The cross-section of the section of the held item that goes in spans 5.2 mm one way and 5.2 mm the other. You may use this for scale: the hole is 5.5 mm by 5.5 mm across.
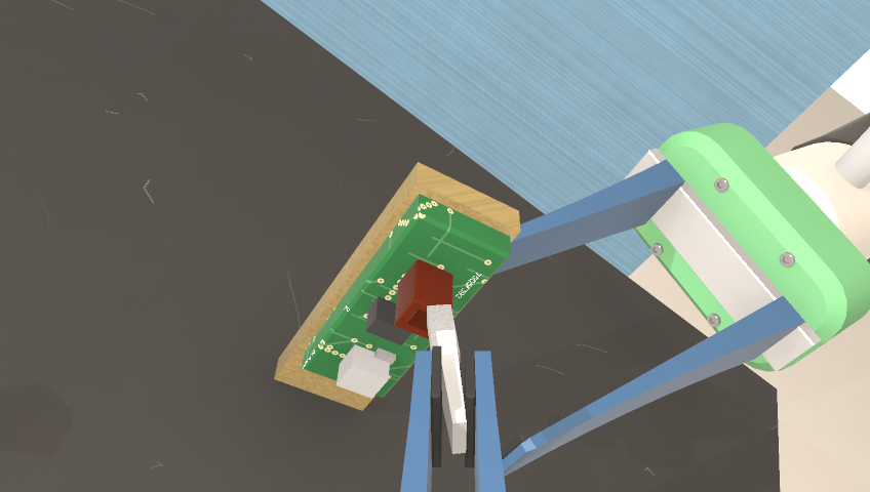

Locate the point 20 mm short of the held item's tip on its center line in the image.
(449, 381)
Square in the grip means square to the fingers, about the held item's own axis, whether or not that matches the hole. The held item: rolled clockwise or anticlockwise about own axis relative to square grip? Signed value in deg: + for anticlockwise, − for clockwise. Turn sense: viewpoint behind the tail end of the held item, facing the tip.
0
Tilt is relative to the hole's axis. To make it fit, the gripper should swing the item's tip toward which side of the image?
Right
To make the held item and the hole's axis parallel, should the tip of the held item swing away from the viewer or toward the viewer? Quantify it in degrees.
7° toward
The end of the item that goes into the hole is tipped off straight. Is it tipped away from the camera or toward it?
away
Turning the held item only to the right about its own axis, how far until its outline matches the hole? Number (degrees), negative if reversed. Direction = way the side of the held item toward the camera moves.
30
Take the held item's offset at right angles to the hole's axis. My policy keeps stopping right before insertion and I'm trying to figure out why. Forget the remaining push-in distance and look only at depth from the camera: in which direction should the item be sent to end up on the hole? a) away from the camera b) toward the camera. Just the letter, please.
a
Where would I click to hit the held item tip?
(438, 313)
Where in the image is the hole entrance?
(423, 321)
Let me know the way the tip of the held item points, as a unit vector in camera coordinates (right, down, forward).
[-0.11, -0.58, 0.81]
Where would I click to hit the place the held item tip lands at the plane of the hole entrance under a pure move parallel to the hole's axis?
(439, 303)
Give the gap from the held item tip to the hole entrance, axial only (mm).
3.1
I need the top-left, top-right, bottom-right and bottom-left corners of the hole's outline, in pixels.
(418, 309), (440, 318), (427, 333), (406, 324)
